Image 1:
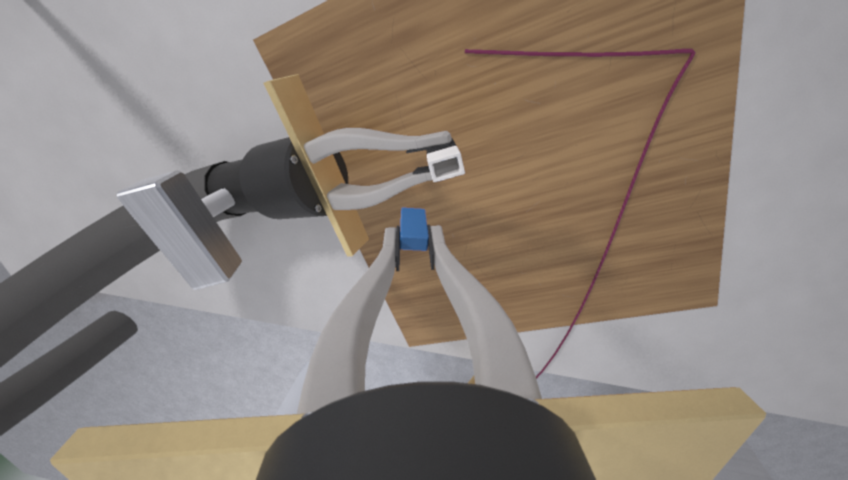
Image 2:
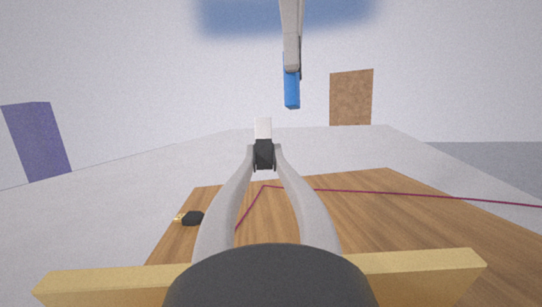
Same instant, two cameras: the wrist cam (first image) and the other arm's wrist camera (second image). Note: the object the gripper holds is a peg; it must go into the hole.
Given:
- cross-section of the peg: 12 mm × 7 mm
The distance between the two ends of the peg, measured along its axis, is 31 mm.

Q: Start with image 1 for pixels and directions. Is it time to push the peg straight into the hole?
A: Not yet. Twist the peg 21° counterclockwise, as seen from its tail end. Move the peg 19.1 mm right and 20.7 mm closer to the camera. Then push it straight in.

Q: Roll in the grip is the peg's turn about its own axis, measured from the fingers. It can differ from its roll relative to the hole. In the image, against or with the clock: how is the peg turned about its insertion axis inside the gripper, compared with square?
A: with the clock

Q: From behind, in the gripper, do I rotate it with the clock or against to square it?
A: against
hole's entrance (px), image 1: [446, 167]
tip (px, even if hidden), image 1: [412, 214]
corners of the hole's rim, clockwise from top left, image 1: [432, 164], [457, 156], [460, 171], [436, 178]
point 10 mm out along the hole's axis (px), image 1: [448, 174]
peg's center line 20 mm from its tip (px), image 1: [413, 232]
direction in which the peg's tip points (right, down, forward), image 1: [-0.05, -0.48, 0.88]
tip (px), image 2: [292, 108]
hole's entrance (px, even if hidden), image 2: [262, 118]
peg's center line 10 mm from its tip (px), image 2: [292, 90]
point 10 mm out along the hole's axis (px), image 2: [262, 103]
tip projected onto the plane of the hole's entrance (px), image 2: [292, 113]
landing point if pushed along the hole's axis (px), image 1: [412, 211]

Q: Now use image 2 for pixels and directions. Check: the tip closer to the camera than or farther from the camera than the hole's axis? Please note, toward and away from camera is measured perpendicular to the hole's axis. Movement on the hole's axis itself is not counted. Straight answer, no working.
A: closer

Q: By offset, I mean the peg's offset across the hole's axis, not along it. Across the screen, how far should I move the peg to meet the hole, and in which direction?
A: 18.9 mm to the left

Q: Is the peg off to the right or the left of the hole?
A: It's off to the right.
